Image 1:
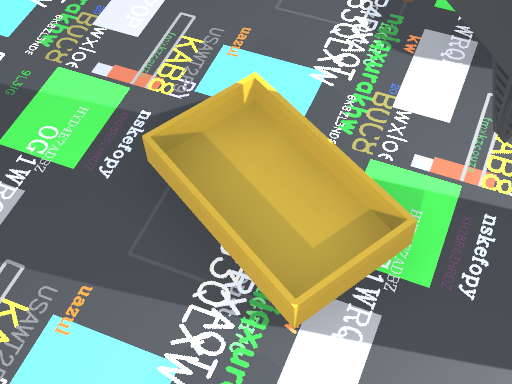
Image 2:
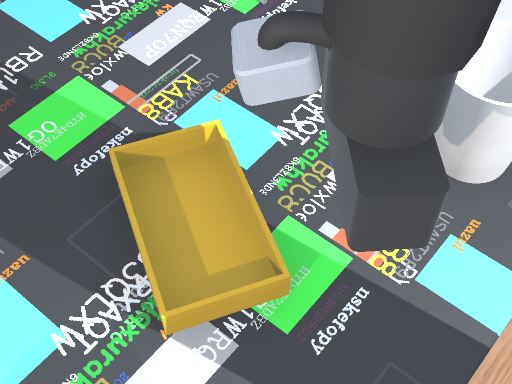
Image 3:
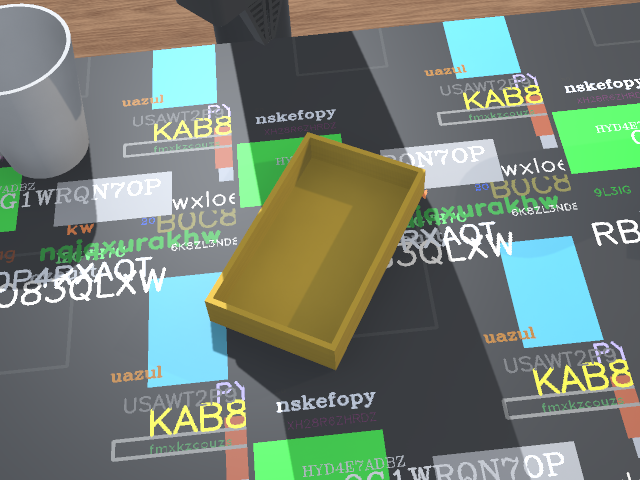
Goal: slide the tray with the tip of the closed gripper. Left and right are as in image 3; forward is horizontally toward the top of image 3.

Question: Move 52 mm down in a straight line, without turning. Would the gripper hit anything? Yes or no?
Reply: No
